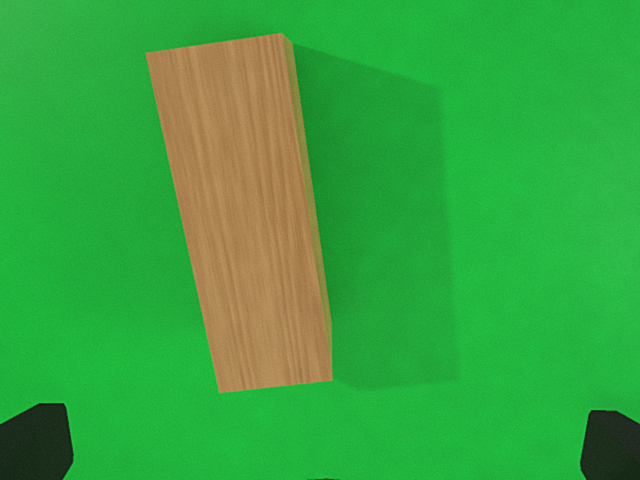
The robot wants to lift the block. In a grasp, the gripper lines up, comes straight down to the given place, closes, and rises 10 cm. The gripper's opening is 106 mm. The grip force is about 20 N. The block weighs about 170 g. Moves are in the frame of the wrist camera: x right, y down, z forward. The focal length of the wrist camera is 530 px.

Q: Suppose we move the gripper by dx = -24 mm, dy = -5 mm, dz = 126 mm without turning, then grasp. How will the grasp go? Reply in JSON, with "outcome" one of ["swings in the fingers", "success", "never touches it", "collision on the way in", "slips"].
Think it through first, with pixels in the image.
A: Open fingertips: [150, 317] and [388, 319]
Their height above the table: 15 mm
Way in: clear.
The fingers overlap it by 35 mm from their tips.
Width at the pads: 46 mm
Once gripped, the pads press on it about 5° from head-on.
Weight: about 170 g
Center of mass: [256, 213], 51 mm horizontally from the middle of where it's gripped
The pads can hold that.
Answer: {"outcome": "success"}

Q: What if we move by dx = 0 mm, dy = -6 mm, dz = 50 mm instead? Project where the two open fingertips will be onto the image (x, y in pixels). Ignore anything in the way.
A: [148, 350] and [500, 354]

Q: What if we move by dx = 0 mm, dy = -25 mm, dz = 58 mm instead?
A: [156, 285] and [492, 288]

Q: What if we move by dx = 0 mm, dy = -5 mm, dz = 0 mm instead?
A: [70, 408] and [584, 414]
